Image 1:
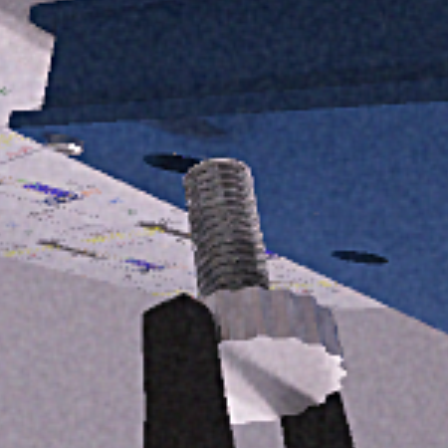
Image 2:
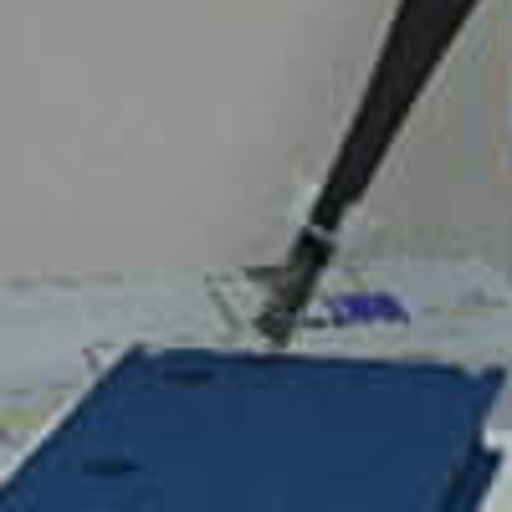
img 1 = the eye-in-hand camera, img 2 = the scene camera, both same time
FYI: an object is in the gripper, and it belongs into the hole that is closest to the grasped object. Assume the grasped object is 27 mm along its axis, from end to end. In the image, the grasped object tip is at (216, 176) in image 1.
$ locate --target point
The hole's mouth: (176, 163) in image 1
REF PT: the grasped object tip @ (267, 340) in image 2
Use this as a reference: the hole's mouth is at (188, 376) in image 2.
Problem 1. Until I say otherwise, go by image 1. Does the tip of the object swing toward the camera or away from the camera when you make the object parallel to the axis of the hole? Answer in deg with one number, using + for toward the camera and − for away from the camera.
+25

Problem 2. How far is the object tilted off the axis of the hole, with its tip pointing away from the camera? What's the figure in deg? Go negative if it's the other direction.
+25

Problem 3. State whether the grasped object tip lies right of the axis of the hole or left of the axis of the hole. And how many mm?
Right, 5 mm

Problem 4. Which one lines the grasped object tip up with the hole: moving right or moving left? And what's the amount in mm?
Left, 5 mm

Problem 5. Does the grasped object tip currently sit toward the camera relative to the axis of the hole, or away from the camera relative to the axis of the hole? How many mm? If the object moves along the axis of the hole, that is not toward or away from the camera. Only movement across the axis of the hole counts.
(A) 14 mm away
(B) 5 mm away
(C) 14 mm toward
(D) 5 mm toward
C
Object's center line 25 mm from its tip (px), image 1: (246, 366)
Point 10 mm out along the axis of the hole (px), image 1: (164, 238)
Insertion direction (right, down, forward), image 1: [0.19, -0.97, 0.18]
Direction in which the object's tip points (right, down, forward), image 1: [0.00, -0.80, 0.59]
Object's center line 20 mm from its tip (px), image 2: (319, 237)
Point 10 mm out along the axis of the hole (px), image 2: (187, 319)
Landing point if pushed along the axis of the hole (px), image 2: (267, 365)
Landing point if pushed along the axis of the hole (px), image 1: (222, 139)
